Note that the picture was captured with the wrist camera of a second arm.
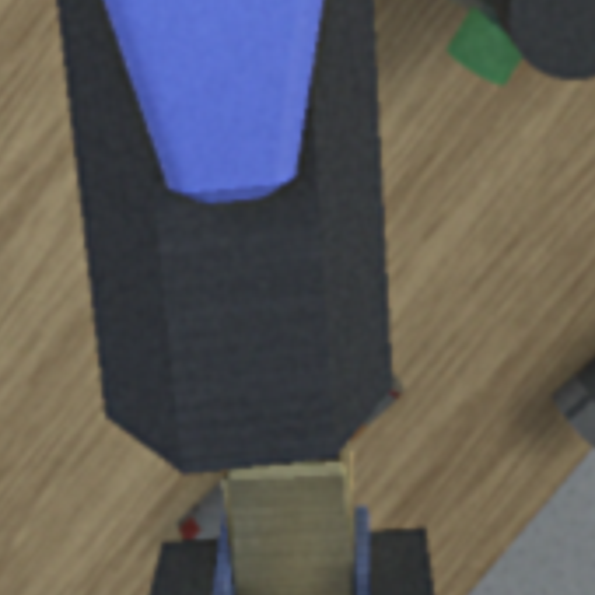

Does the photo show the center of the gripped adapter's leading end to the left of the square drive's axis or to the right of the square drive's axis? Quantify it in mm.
left, 2.5 mm

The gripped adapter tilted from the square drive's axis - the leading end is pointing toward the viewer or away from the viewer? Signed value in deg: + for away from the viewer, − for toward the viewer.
0

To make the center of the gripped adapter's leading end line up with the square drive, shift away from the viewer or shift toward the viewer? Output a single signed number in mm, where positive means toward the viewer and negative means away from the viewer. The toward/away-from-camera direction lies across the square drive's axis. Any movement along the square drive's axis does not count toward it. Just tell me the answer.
-1.0

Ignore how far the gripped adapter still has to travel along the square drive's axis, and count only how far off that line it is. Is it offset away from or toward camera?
Toward

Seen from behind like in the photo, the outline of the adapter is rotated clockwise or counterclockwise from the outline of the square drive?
counterclockwise

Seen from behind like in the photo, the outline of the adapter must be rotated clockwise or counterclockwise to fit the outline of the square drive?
clockwise
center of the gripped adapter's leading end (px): (250, 405)
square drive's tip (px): (286, 437)
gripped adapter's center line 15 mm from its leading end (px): (234, 221)
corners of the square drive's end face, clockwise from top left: (234, 413), (339, 407), (340, 462), (230, 467)
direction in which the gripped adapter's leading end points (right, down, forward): [0.05, 0.92, 0.39]

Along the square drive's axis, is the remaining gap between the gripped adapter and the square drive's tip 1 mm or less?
no
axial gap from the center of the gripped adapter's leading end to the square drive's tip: 3.5 mm
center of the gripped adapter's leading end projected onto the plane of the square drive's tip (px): (253, 446)
